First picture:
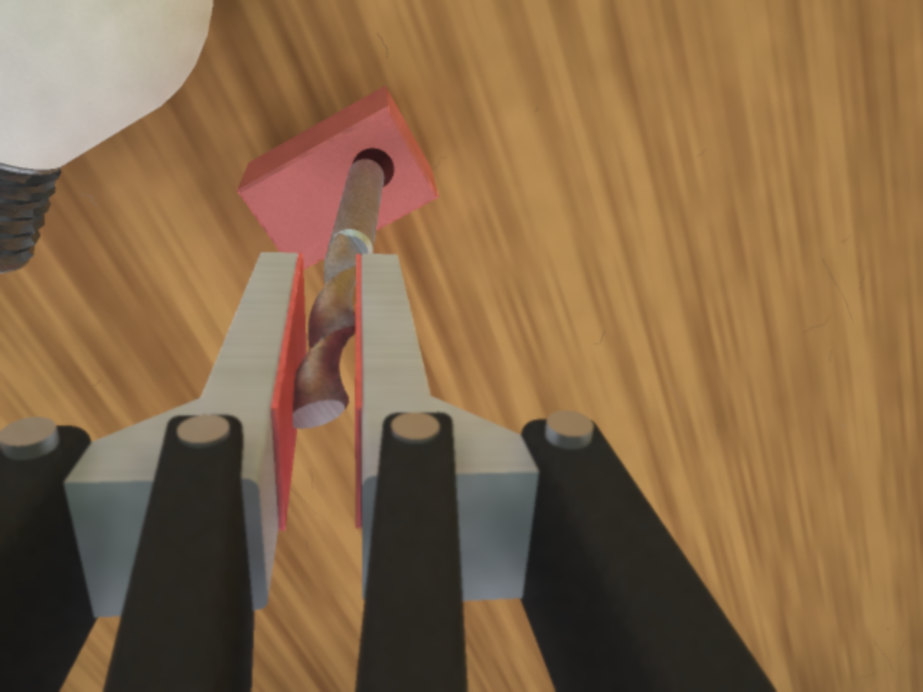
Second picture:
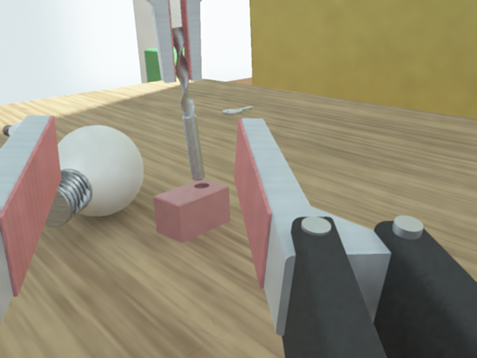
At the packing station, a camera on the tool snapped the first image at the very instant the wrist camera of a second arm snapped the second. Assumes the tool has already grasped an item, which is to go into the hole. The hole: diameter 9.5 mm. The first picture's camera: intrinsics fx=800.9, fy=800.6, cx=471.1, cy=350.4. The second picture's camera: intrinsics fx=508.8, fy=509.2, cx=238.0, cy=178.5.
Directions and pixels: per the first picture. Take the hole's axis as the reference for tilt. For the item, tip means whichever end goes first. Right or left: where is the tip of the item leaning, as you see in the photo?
right

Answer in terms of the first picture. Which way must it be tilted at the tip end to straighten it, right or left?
left

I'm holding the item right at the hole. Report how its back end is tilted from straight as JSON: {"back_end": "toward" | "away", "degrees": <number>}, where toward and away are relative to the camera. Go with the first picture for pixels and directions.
{"back_end": "away", "degrees": 3}

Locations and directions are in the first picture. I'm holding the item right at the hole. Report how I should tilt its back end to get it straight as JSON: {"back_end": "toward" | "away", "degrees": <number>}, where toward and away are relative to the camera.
{"back_end": "toward", "degrees": 3}

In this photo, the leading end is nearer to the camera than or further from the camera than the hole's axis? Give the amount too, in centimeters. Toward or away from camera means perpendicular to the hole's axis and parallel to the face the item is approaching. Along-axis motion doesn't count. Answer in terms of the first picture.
0.0 cm
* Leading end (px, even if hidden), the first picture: (366, 175)
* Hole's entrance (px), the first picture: (373, 169)
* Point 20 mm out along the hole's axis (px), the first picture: (374, 197)
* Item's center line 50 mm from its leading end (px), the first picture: (344, 277)
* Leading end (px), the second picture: (198, 178)
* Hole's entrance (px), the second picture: (201, 185)
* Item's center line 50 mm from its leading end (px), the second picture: (186, 97)
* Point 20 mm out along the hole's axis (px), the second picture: (199, 154)
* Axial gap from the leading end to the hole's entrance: 0.5 cm
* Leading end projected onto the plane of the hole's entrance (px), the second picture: (199, 186)
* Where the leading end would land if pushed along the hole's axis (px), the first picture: (366, 169)

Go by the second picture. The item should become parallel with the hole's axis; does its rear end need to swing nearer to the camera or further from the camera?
Further

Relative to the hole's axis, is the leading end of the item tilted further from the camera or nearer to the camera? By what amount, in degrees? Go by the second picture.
Further, 4 deg
